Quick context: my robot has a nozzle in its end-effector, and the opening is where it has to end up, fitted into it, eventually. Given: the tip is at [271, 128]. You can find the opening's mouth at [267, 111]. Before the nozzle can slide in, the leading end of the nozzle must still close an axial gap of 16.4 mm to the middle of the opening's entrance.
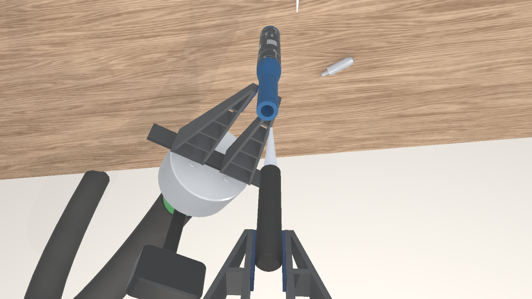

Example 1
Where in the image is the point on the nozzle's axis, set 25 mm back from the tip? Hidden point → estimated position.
[270, 153]
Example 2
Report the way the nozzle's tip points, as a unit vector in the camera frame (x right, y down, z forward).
[0.02, -0.58, 0.82]
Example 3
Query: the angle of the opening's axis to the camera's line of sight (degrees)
28
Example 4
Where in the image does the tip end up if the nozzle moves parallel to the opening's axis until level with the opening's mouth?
[271, 114]
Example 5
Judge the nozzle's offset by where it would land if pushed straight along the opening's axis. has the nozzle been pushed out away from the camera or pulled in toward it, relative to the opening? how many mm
pushed out away from the camera, 2.6 mm
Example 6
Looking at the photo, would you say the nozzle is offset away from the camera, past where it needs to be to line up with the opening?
Yes
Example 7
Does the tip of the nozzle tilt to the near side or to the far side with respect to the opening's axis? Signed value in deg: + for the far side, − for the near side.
-1
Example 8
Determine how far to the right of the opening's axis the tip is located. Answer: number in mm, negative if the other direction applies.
+2.7
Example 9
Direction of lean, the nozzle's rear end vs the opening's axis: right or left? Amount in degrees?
0 degrees
